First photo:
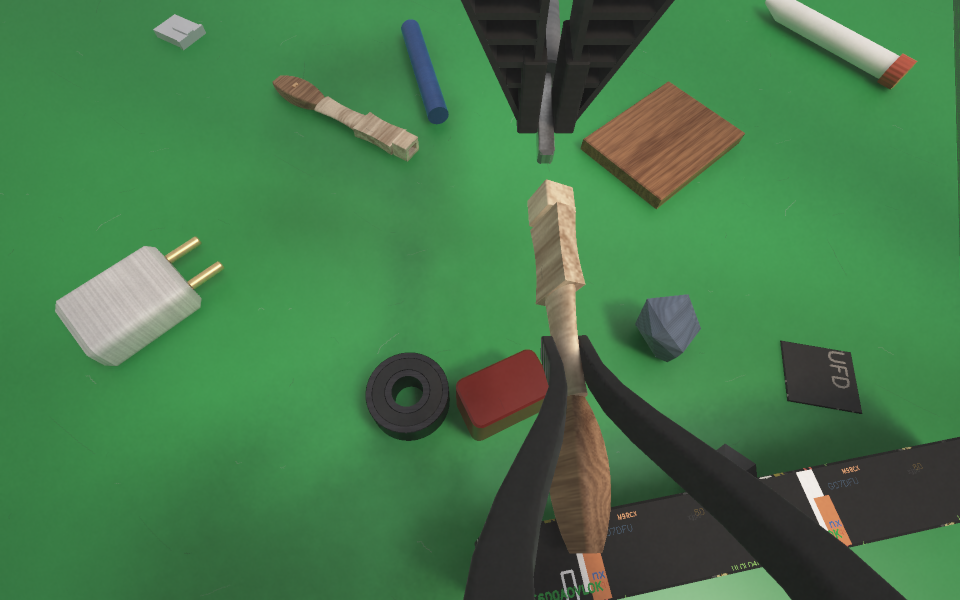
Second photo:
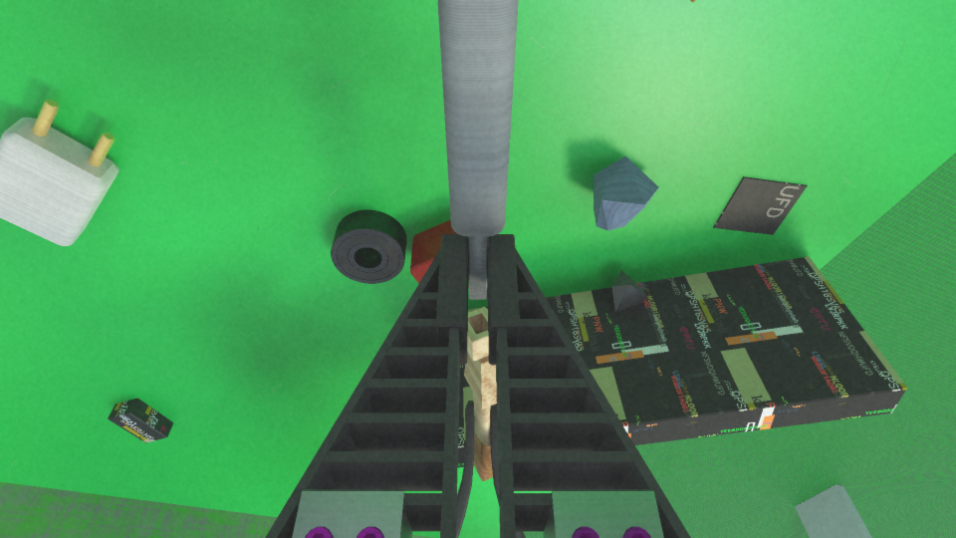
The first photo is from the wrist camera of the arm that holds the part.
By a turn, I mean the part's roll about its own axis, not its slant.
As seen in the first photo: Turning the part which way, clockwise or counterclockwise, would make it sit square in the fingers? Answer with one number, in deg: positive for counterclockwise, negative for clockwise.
+25
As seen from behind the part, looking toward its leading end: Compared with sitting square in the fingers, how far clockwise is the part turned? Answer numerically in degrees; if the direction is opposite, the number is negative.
+25
